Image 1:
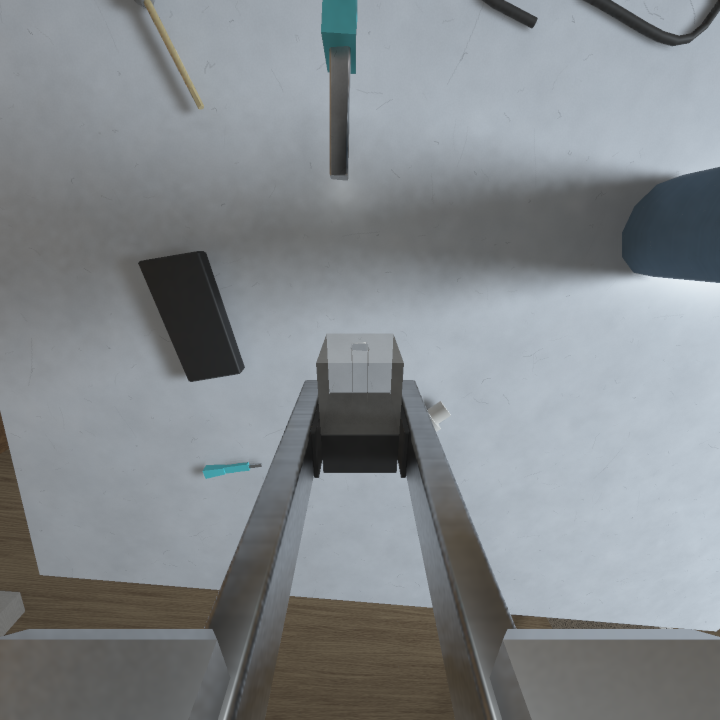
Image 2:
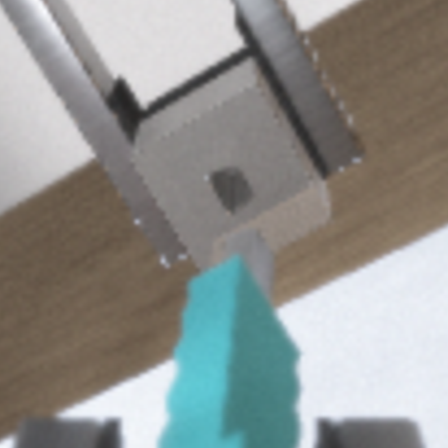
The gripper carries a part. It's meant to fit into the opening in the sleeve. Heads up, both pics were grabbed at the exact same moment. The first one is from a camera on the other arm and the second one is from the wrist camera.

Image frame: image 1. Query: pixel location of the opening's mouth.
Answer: (359, 346)

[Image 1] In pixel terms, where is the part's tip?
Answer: (339, 177)

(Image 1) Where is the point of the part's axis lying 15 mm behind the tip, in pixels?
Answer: (340, 37)

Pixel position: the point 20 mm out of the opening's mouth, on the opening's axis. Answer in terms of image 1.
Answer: (359, 230)

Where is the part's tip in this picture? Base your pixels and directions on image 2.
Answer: (251, 249)

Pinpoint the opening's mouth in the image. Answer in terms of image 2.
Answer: (232, 188)

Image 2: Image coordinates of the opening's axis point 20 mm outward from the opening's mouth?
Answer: (229, 256)

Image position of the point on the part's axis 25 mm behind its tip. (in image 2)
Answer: (239, 395)

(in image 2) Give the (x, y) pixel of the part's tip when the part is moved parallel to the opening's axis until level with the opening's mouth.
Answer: (250, 158)

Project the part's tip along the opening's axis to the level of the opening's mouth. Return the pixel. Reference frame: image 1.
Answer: (343, 349)

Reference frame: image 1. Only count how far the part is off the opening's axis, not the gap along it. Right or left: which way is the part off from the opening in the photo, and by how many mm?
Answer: Left, 3.1 mm

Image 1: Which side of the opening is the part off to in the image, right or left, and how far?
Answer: Left, 3.1 mm

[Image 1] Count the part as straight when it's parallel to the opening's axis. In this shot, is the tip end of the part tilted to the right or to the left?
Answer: It's tilted to the left.

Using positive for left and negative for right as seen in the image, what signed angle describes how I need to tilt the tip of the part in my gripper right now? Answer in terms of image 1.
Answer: -2°

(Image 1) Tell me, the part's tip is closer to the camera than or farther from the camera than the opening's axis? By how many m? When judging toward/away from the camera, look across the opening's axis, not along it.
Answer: closer, 0.0016 m

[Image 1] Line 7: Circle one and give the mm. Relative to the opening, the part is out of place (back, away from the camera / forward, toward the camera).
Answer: Forward, toward the camera, 1.6 mm

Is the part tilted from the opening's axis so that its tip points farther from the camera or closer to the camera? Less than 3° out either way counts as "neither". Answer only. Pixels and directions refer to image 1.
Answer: neither
